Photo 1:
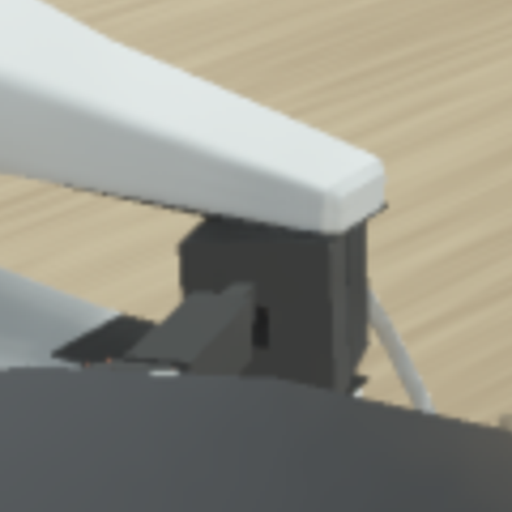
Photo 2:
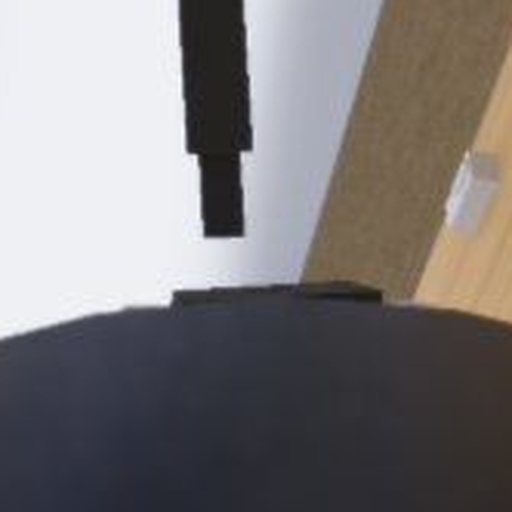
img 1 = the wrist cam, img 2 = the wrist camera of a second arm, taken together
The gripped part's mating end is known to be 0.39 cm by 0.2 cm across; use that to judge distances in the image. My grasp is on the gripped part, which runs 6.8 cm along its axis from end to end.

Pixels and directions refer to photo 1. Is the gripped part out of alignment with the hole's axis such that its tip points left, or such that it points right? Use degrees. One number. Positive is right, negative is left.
2
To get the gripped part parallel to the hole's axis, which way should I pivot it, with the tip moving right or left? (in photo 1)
left
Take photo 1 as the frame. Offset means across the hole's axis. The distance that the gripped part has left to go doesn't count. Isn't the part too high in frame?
Yes
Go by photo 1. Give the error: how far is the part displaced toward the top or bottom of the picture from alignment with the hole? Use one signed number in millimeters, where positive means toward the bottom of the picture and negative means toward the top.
-4.2 mm
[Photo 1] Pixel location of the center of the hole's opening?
(256, 327)
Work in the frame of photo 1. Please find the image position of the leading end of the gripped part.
(243, 302)
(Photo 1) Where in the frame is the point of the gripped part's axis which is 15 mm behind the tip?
(200, 347)
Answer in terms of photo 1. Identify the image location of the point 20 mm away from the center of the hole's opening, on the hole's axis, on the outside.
(209, 393)
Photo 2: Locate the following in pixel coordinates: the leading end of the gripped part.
(223, 237)
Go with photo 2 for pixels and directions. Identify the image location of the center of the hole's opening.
(271, 290)
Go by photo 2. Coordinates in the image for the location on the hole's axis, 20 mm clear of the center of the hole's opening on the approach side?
(261, 75)
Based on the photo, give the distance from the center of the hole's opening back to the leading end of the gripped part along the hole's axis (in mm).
5.1 mm
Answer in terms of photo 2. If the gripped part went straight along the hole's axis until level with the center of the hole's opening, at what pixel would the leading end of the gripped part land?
(226, 292)
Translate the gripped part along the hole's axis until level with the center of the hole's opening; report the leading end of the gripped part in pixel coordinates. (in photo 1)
(255, 287)
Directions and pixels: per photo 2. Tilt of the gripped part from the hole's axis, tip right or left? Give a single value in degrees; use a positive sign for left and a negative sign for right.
-1
